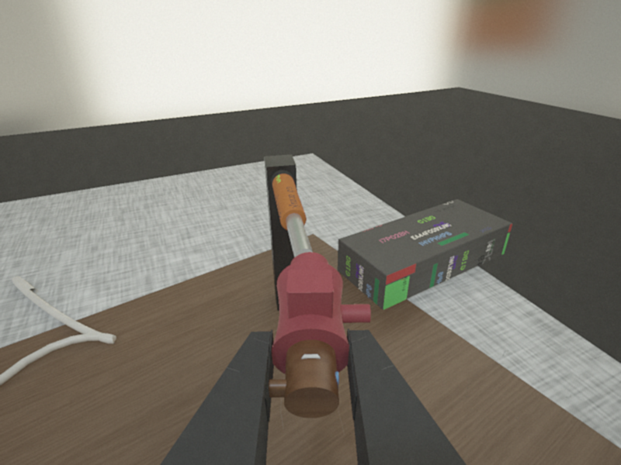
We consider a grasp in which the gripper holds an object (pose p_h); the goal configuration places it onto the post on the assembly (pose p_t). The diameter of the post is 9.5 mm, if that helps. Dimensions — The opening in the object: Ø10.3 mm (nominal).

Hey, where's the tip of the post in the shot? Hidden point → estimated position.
(304, 256)
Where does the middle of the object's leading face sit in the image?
(309, 266)
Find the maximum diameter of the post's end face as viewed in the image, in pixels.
19
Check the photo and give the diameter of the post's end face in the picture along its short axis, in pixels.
15
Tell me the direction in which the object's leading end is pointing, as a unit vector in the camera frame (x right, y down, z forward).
[-0.01, -0.57, 0.82]
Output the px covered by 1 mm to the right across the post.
2.0
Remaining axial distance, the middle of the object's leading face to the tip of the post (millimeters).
25.8 mm
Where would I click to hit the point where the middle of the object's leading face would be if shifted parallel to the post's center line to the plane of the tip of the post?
(300, 236)
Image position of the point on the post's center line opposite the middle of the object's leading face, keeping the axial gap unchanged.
(313, 288)
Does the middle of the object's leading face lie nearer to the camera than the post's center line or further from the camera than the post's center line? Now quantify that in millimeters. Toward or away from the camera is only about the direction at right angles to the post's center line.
11.9 mm nearer
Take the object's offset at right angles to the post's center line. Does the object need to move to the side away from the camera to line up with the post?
Yes
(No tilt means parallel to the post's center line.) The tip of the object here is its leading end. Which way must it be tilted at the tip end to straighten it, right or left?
left
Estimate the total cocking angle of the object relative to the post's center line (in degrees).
10
